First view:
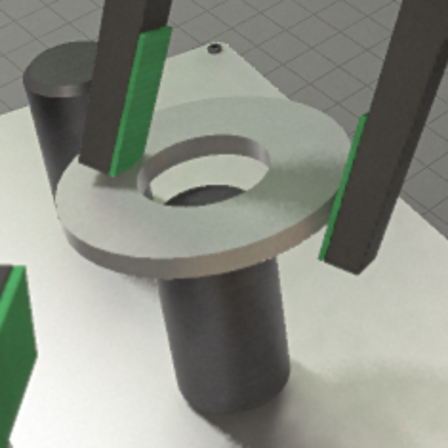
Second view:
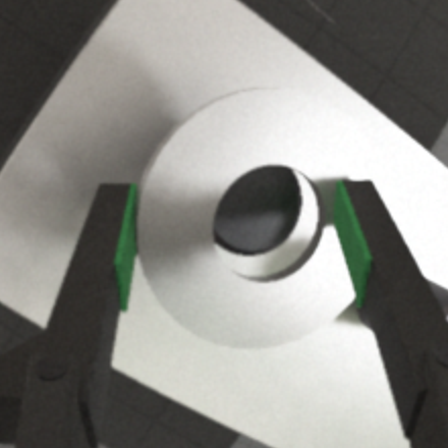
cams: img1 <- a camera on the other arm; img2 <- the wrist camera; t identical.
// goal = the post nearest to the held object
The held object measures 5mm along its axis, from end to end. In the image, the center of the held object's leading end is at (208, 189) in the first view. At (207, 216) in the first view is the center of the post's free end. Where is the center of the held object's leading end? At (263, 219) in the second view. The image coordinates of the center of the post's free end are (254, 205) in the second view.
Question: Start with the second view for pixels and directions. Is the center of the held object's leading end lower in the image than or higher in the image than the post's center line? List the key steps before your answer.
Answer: Leading end at (263, 219), post at (254, 205)
Gap along the axis ≈ 4.5 mm
Pushed straight on, it lands at (257, 215)
Its miss has a component of 10.8 px toward the bottom of the picture
Scale that way ≈ 4.31 px/mm
Offset = 10.8 / 4.31 = 2.5 mm
So: Lower
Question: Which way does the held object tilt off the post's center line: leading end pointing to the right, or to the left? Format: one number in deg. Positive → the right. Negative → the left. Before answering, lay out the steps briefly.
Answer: Leading end at (263, 219)
10 mm back along its center line: (281, 230)
If it were straight, that would be at (277, 229)
The difference has a component of 3.5 px to the right
At about 4.59 px/mm, that's 3.5 / 4.59 = 0.8 mm
Its tail end leans asin(0.8 / 10) = 5° that way, so its leading end points to the left
So: -5
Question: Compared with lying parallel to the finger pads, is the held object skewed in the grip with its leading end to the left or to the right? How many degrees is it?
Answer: 17° left
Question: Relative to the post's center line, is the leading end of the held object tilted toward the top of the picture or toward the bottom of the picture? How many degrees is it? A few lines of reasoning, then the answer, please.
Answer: Leading end at (263, 219)
10 mm back along its center line: (281, 230)
If it were straight, that would be at (277, 229)
The difference has a component of 1.4 px toward the bottom of the picture
At about 4.73 px/mm, that's 1.4 / 4.73 = 0.3 mm
Its tail end leans asin(0.3 / 10) = 2° that way, so its leading end points toward the top of the picture
So: 2° up
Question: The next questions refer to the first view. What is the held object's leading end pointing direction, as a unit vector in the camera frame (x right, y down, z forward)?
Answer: [0.13, 0.82, 0.56]
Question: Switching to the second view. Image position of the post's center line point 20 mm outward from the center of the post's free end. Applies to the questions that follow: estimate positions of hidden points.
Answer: (283, 222)
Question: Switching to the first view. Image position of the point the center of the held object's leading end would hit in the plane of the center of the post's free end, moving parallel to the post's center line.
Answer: (211, 208)
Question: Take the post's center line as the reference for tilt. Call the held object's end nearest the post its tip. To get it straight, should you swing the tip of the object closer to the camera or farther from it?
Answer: farther
